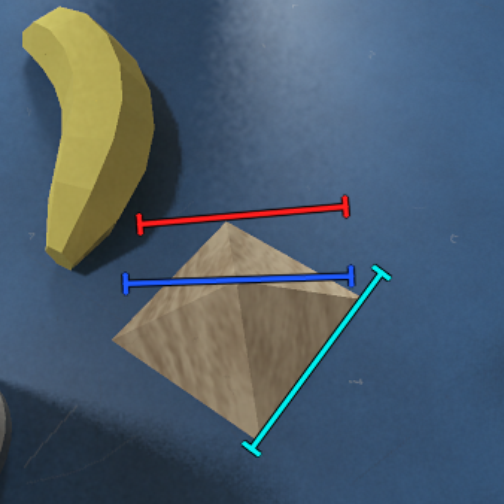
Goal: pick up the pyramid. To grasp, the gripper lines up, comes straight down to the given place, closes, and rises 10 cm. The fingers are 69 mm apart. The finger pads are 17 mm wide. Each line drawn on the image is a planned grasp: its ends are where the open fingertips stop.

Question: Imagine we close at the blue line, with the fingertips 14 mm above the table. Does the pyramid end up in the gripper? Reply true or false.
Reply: false
